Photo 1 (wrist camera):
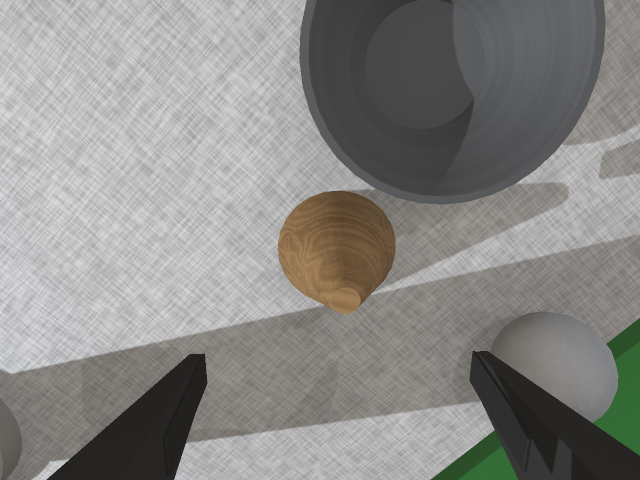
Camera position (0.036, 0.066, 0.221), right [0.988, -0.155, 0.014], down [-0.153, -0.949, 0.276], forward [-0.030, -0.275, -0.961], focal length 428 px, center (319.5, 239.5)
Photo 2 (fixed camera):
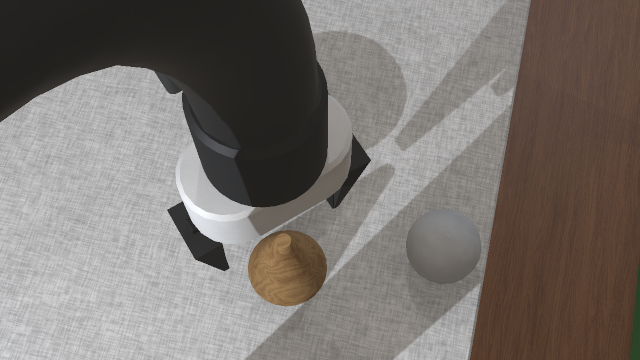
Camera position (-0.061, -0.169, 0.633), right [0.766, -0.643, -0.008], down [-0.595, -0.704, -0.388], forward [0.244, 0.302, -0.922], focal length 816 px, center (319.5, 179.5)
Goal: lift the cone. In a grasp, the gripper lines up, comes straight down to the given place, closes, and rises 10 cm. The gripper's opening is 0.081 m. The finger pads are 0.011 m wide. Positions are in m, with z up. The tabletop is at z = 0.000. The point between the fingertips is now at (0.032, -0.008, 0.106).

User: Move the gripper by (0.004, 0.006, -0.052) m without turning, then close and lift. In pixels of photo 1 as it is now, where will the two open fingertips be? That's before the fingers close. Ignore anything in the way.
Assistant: (243, 284) and (436, 283)

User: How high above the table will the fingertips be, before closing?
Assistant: 0.054 m

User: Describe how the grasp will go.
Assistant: It's held firmly, and lifts cleanly.

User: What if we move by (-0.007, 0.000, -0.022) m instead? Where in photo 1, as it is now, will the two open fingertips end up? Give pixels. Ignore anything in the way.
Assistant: (202, 336) and (429, 334)

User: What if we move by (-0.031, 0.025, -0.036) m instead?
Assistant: (131, 268) and (349, 266)
